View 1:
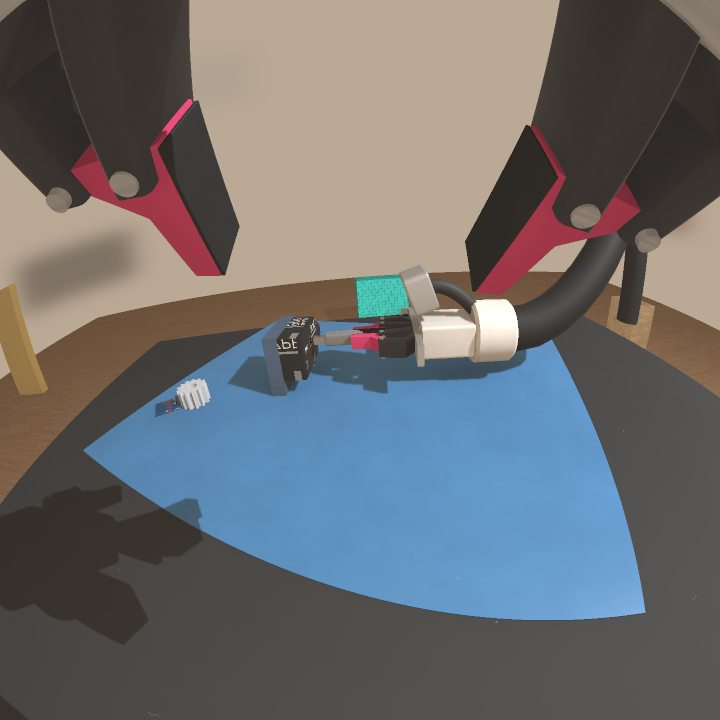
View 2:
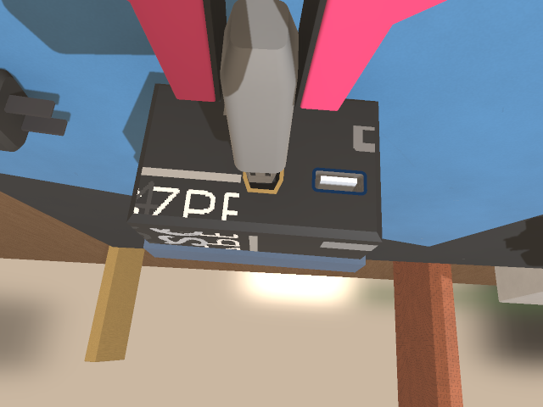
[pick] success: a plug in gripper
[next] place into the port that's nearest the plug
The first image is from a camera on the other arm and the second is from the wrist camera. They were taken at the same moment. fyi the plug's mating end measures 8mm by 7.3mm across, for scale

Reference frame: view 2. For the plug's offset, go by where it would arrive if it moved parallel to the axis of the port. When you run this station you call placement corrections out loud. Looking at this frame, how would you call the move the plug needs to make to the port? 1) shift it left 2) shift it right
2
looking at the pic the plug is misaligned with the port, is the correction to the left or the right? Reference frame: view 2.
to the right
